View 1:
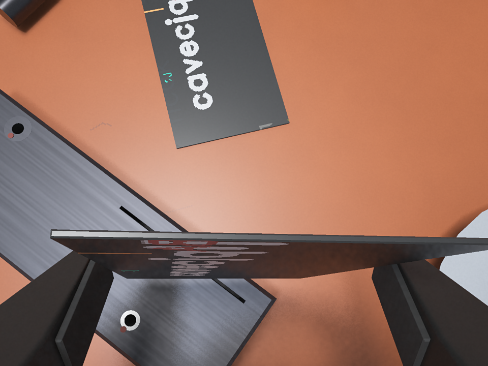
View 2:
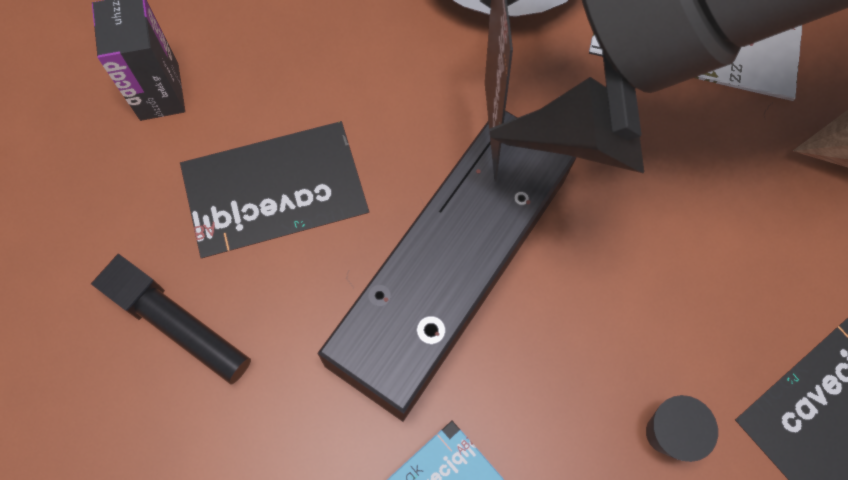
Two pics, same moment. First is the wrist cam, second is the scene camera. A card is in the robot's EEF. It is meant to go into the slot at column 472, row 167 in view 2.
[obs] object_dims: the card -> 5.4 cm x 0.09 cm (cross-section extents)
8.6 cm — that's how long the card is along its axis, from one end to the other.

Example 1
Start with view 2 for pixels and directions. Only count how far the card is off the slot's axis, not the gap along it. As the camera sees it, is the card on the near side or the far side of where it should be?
the far side
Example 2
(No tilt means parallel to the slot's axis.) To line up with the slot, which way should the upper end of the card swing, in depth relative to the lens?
Toward the lens
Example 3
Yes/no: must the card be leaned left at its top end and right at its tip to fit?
no
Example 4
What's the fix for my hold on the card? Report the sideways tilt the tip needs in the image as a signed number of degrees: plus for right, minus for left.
-5°
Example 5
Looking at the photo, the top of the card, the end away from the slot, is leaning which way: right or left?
left
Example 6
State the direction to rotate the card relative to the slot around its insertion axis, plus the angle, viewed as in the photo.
clockwise, 37°
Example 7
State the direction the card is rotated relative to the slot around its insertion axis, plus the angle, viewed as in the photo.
counterclockwise, 37°
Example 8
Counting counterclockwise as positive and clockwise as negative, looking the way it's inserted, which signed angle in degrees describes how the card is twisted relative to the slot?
37°
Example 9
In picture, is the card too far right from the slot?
Yes
